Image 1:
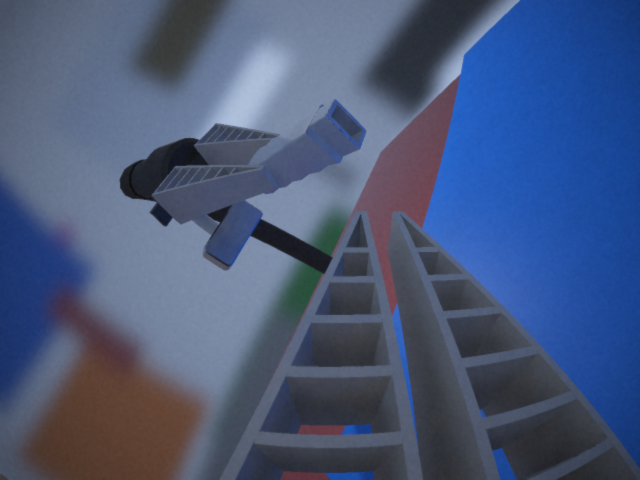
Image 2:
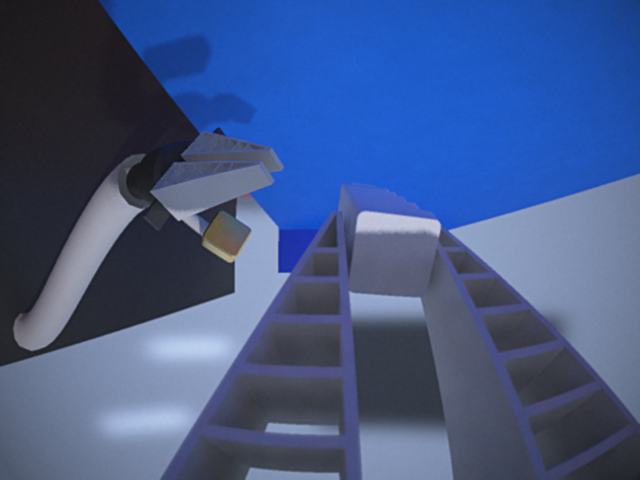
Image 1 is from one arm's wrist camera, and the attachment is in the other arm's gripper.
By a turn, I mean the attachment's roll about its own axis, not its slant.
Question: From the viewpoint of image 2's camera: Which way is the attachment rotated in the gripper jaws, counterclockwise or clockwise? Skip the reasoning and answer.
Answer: clockwise
